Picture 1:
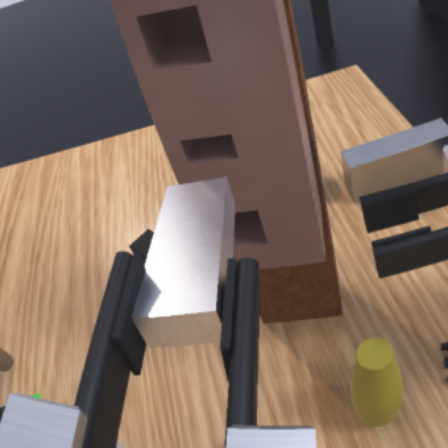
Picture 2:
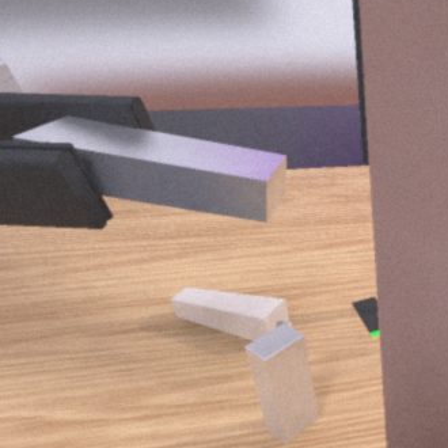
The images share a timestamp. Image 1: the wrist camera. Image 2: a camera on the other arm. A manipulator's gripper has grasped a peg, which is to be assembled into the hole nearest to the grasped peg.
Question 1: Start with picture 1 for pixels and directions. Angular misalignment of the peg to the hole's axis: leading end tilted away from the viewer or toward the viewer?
away
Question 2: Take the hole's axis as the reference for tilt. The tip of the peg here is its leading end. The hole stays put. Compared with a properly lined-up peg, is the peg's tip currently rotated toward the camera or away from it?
The tip is rotated 11° away from the camera.
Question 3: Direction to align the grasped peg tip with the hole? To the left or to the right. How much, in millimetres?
left, 0.2 mm
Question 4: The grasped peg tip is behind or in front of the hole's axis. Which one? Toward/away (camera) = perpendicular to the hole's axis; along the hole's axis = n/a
in front
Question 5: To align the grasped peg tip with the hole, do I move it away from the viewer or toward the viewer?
away
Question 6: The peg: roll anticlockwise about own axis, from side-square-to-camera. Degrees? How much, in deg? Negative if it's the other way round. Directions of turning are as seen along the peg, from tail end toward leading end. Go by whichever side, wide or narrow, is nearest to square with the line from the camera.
23
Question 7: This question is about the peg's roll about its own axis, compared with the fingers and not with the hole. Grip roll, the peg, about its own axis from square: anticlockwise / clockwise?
anticlockwise
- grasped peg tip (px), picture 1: (201, 196)
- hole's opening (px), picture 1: (209, 149)
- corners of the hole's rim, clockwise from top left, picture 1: (179, 140), (231, 134), (238, 157), (188, 163)
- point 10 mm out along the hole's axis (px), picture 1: (206, 166)
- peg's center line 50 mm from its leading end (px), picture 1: (183, 312)
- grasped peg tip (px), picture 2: (276, 187)
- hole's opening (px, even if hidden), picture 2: (396, 208)
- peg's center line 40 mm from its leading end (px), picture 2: (115, 159)
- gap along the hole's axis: 31.4 mm
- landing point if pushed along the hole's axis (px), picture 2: (394, 192)
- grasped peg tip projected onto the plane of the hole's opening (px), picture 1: (212, 136)
